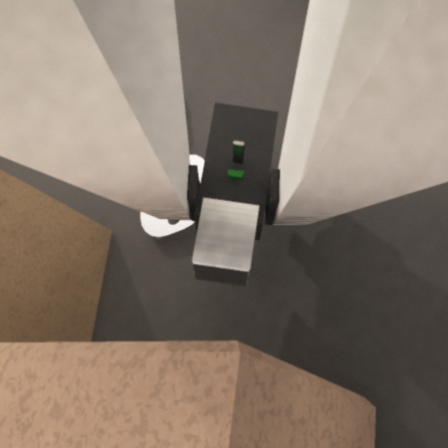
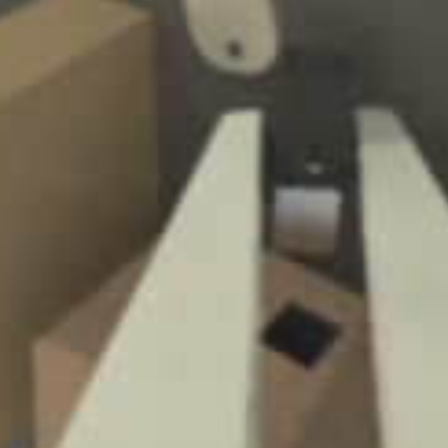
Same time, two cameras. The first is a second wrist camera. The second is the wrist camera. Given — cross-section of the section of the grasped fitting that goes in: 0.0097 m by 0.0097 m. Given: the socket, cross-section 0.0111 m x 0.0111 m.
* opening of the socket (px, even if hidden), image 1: (208, 378)
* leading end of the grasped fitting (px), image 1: (220, 275)
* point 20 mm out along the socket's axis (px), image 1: (224, 259)
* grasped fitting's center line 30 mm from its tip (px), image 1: (244, 126)
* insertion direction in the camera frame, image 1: [-0.11, 0.92, -0.37]
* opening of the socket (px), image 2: (299, 334)
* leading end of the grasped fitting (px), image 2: (302, 232)
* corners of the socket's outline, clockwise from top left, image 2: (289, 300), (345, 329), (310, 371), (253, 339)
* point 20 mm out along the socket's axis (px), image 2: (305, 233)
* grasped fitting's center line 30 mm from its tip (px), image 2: (316, 71)
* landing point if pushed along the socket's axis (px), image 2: (297, 321)
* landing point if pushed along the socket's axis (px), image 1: (206, 380)
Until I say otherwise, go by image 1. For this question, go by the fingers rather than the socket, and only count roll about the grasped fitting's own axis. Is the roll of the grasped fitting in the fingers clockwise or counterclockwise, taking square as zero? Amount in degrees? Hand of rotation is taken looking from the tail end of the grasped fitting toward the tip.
0 degrees
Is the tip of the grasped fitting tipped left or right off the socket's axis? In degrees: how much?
left, 1 degree
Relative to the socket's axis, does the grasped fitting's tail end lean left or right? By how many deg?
right, 1 degree
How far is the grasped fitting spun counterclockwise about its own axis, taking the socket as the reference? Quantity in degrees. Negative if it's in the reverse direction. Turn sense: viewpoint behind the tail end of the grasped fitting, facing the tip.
33
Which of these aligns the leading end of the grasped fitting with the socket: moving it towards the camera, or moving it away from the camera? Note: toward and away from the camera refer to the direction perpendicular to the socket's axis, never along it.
towards
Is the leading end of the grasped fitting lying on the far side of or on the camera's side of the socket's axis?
far side
